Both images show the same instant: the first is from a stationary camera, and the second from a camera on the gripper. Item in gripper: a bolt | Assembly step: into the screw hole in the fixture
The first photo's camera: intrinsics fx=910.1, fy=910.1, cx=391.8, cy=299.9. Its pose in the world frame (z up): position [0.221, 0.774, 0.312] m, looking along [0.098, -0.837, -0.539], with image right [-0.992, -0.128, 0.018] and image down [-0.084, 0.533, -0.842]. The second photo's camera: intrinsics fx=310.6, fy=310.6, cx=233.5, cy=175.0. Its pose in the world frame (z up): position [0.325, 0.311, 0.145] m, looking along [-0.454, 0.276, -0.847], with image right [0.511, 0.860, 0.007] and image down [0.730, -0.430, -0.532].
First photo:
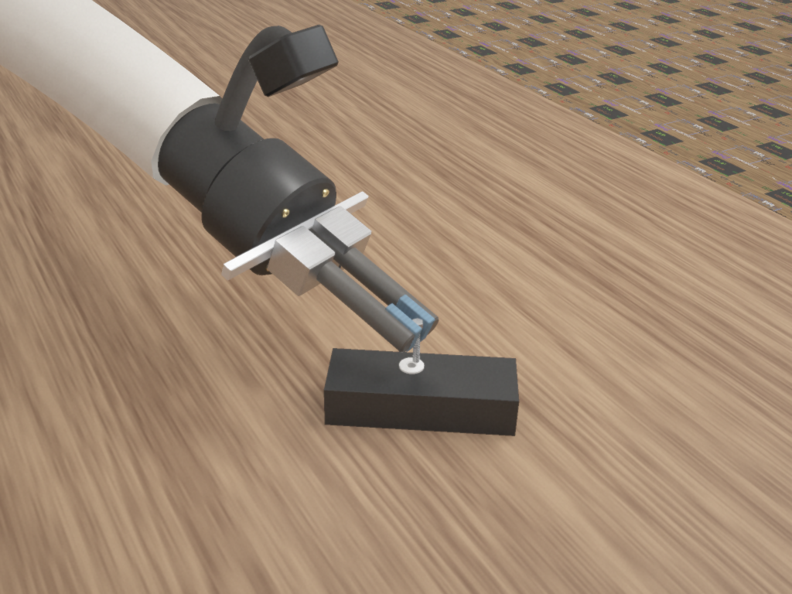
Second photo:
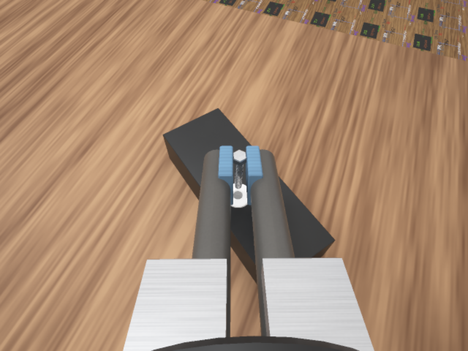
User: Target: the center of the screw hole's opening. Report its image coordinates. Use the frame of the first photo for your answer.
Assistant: (411, 364)
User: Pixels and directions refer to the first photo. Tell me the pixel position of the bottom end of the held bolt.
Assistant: (416, 361)
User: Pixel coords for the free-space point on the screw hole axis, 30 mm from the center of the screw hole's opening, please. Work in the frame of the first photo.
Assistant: (413, 321)
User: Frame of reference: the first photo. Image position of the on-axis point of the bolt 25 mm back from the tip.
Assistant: (417, 325)
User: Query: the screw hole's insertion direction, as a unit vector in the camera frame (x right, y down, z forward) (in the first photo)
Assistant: [-0.02, 0.84, 0.54]
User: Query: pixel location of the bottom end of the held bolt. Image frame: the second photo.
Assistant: (238, 186)
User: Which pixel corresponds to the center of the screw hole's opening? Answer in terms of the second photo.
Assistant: (238, 194)
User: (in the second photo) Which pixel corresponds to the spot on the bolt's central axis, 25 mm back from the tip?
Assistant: (239, 158)
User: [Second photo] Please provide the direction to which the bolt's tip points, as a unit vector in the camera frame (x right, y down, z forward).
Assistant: [-0.01, 0.53, 0.85]
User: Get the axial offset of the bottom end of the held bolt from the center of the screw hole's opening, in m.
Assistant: 0.004 m
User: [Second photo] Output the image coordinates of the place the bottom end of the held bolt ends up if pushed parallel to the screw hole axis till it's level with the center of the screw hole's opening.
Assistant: (238, 189)
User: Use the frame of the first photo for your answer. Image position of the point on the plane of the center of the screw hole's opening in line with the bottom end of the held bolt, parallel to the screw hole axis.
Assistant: (415, 366)
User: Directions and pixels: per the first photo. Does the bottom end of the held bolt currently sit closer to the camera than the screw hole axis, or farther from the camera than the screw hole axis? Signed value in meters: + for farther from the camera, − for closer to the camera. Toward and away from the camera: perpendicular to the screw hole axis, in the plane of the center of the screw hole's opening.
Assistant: -0.002
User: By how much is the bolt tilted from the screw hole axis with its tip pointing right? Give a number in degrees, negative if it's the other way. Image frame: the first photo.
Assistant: 0
